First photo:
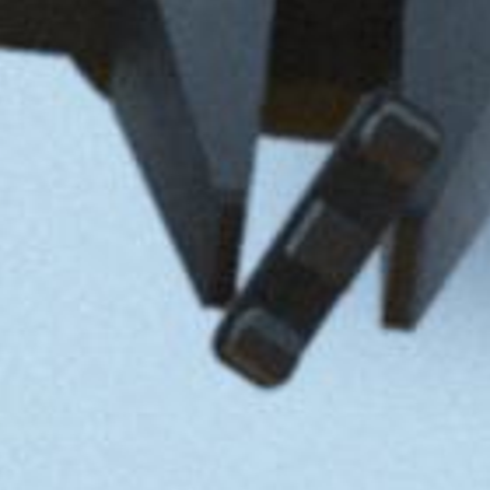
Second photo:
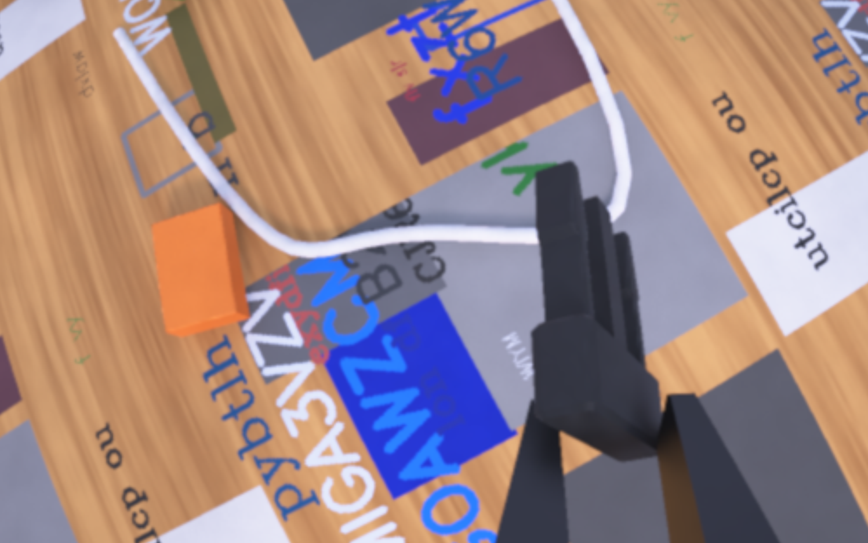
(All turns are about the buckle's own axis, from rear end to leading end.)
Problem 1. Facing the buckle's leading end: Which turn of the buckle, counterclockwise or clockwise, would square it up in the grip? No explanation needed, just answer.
Counterclockwise

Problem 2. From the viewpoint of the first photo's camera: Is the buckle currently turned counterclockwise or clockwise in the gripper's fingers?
Clockwise

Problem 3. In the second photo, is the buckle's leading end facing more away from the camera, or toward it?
Away
